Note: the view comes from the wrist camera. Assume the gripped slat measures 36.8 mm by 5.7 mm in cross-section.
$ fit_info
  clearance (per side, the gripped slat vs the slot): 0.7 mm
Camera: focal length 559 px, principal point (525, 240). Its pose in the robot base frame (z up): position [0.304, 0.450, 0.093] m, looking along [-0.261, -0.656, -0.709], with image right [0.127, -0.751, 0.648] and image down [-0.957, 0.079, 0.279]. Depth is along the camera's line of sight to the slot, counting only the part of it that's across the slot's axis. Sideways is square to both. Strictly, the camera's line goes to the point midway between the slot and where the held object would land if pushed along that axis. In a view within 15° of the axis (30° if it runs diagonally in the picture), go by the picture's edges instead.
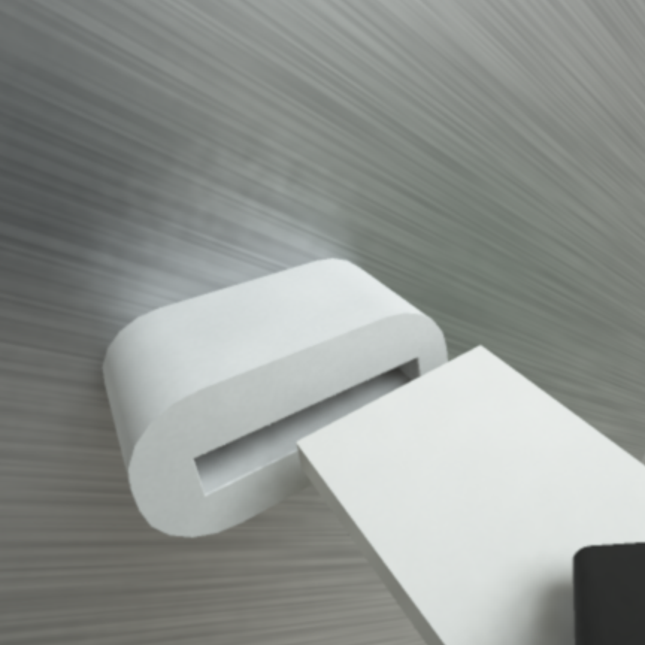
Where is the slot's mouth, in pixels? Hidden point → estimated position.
(322, 419)

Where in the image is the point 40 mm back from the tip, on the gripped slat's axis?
(564, 559)

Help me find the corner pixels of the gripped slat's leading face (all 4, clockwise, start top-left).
(295, 441), (480, 344), (480, 367), (300, 467)

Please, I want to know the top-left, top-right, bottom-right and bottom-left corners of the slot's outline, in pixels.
(193, 459), (417, 358), (421, 388), (205, 494)

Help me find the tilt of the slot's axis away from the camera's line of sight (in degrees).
40 deg

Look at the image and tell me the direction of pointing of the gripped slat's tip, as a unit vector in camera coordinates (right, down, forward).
[-0.69, -0.35, 0.64]

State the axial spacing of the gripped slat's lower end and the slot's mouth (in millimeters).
5.3 mm

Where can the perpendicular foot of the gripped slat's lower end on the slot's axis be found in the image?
(334, 435)

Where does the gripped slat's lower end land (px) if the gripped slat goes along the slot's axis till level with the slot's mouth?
(385, 385)

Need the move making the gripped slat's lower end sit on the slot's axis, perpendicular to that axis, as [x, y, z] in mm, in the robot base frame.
[-3.2, 11.7, 0.0]

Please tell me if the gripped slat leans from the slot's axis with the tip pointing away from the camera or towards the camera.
towards

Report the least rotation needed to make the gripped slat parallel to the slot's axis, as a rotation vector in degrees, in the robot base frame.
[-4, 4, 0]

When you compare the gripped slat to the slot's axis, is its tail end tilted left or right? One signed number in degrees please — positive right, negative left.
1

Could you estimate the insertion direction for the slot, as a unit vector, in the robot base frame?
[0.00, 0.00, -1.00]

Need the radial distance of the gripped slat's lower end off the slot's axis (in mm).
12.1 mm
